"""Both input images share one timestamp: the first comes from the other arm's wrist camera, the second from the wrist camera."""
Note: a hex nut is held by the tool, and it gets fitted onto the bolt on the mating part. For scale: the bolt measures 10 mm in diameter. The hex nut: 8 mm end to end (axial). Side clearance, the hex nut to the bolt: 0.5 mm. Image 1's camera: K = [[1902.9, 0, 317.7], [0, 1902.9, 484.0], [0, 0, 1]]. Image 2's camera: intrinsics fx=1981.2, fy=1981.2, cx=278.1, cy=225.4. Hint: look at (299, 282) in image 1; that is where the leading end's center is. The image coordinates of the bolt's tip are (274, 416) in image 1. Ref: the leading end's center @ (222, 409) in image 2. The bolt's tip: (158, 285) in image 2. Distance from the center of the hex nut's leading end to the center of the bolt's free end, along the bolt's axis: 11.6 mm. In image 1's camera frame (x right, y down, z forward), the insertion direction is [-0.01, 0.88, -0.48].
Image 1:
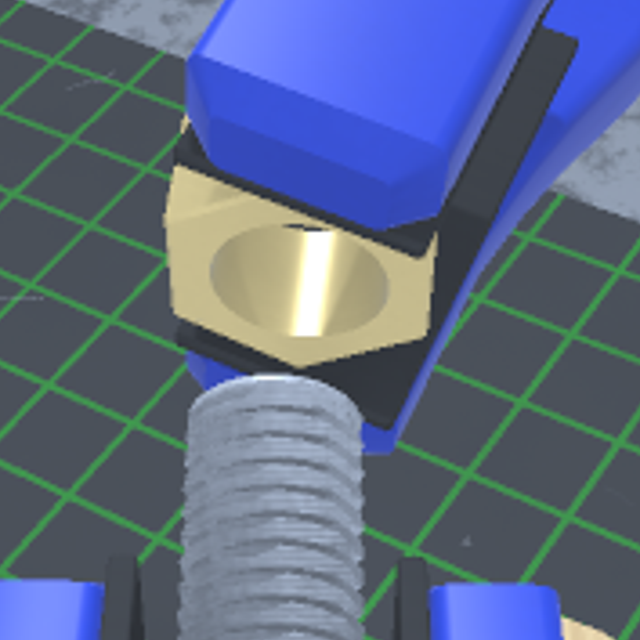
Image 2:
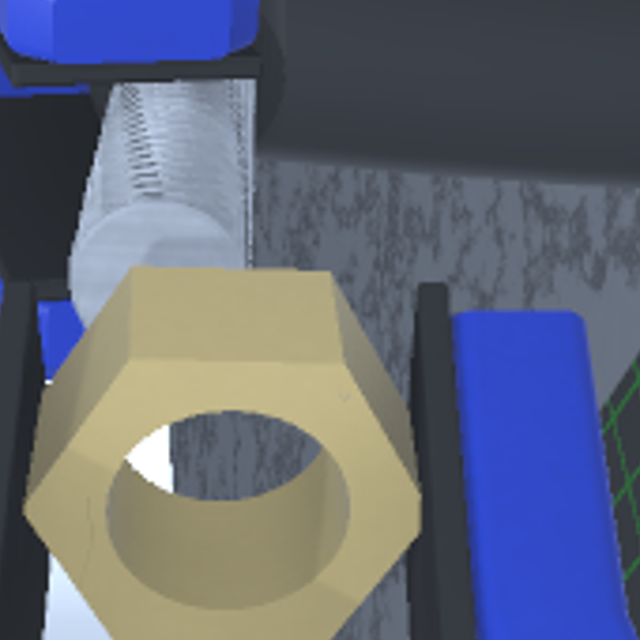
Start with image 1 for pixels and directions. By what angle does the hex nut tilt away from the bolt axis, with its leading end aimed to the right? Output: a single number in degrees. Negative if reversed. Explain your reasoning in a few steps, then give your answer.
Leading end at (299, 282)
10 mm back along its center line: (316, 158)
If it were straight, that would be at (300, 151)
The difference has a component of 16.1 px to the right
At about 15.82 px/mm, that's 16.1 / 15.82 = 1.0 mm
Its back end leans asin(1.0 / 10) = 6° that way, so its leading end points to the left
So: -6
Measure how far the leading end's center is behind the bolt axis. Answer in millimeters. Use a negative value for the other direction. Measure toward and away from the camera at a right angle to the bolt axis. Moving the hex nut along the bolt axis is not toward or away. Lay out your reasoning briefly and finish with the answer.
Image 1: leading end at (299, 282), bolt at (274, 416)
Image 2: leading end at (222, 409), bolt at (158, 285)
Let g be the gap along the axis, d the offset away from image 1's camera, and s the offset to the right in image 1
s ≈ 1.3 mm
In image 1 it looks 8.1 mm out along the axis: 0.86 g - 0.51 d = 8.1
In image 2 it looks 3.9 mm across the axis (right is positive): 0.99 d + 0.1 s = 3.9
Solving: g = 11.7 mm, d = 3.8 mm
So: 3.8
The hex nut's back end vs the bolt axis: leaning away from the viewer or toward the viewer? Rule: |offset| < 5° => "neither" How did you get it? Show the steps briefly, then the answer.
Leading end at (299, 282)
10 mm back along its center line: (316, 158)
If it were straight, that would be at (300, 151)
The difference has a component of 5.7 px away from the viewer
At about 9.93 px/mm, that's 5.7 / 9.93 = 0.6 mm
Its back end leans asin(0.6 / 10) = 3° that way, so its leading end points toward the viewer
So: neither
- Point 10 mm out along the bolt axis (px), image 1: (277, 268)
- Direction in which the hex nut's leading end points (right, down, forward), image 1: [-0.11, 0.84, -0.52]
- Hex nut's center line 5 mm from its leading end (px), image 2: (226, 468)
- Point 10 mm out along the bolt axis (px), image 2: (147, 367)
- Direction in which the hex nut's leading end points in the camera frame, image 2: [-0.06, -0.47, 0.88]
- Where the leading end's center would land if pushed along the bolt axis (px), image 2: (227, 310)
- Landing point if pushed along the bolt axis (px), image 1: (297, 450)
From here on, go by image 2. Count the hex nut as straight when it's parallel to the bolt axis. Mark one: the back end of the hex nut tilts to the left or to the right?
right
